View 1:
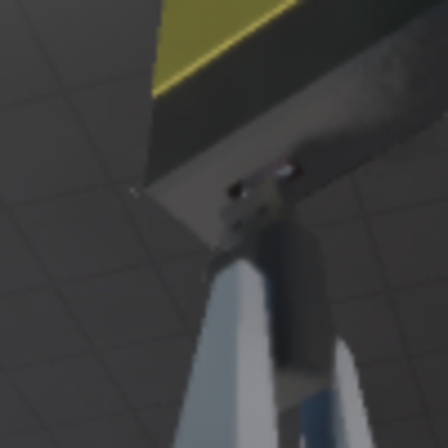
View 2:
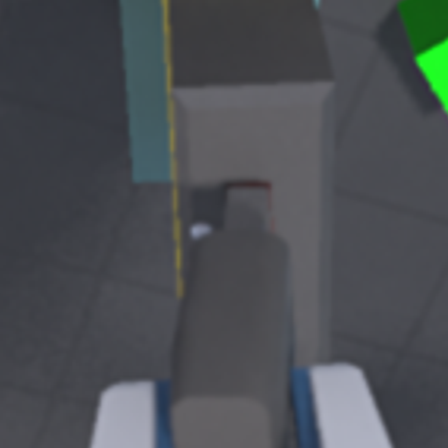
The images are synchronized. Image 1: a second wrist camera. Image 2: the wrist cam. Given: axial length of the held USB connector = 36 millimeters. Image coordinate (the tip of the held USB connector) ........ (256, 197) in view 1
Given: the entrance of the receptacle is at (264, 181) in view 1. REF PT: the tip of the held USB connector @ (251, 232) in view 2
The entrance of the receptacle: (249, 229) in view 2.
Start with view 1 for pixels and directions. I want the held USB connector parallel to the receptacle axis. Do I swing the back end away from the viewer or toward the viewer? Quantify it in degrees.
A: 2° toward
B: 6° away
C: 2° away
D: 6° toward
D

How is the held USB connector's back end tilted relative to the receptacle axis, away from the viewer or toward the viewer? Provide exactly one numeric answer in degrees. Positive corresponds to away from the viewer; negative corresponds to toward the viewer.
6

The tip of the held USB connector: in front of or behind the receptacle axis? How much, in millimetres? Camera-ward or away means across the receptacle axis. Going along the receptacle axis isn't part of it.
Behind, 1 mm

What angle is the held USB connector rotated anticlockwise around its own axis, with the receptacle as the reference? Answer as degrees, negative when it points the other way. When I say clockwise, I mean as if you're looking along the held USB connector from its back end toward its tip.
2
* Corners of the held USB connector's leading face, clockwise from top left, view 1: (218, 209), (276, 171), (294, 186), (236, 222)
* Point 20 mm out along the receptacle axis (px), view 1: (264, 269)
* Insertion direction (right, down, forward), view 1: [-0.02, -0.68, 0.74]
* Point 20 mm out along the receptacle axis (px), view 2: (262, 339)
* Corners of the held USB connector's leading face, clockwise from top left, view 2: (227, 186), (269, 186), (274, 276), (234, 276)
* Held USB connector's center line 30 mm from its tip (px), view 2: (229, 414)
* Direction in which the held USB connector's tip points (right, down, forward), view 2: [0.06, -0.57, 0.82]
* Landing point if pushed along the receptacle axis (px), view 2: (250, 217)
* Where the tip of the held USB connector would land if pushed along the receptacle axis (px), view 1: (256, 185)
